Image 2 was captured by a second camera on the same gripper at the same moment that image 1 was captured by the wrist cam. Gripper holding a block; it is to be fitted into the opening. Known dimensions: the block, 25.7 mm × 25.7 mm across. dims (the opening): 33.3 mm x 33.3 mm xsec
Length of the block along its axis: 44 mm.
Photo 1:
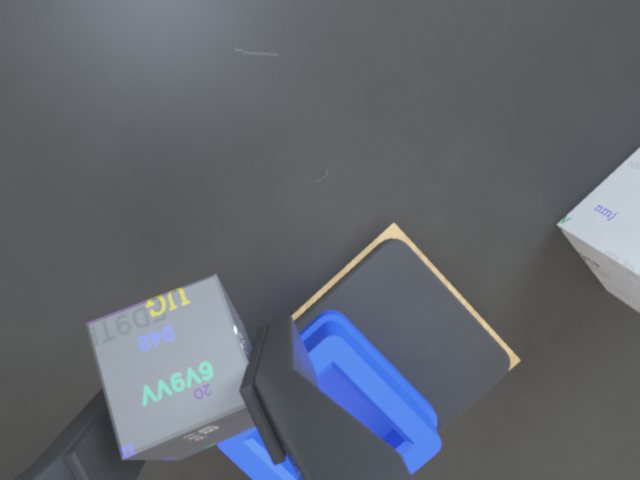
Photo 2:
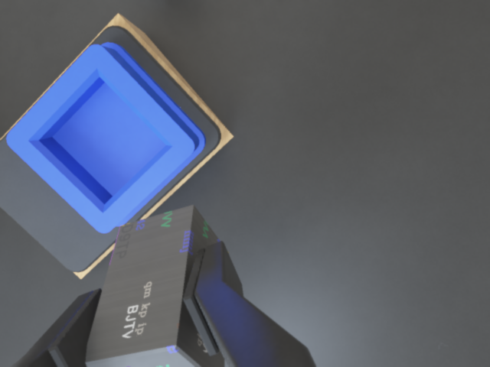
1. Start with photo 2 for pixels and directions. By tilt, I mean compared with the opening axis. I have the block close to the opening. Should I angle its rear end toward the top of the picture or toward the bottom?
Top

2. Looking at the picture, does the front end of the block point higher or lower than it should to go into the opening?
higher

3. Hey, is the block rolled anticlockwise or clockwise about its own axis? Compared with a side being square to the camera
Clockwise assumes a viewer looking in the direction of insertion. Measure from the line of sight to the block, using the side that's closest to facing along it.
anticlockwise

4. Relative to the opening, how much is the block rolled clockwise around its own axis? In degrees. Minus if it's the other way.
21

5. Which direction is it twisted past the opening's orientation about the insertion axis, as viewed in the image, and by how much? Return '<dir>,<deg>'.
clockwise,21

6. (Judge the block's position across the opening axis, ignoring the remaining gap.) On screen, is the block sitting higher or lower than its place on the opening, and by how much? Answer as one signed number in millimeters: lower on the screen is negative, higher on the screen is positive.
-28 mm

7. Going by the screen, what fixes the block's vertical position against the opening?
Bring it higher
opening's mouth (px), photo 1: [329, 442]
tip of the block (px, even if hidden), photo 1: [212, 389]
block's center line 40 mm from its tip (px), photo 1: [176, 364]
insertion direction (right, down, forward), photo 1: [-0.03, -0.17, 0.98]
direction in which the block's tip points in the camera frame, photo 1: [-0.01, 0.37, 0.93]
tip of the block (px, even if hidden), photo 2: [176, 238]
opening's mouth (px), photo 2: [100, 143]
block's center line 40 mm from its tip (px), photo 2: [158, 361]
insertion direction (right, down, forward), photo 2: [0.03, -0.22, 0.98]
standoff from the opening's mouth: 22 mm
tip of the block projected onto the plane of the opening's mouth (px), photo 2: [187, 218]
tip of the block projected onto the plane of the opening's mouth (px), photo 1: [224, 356]
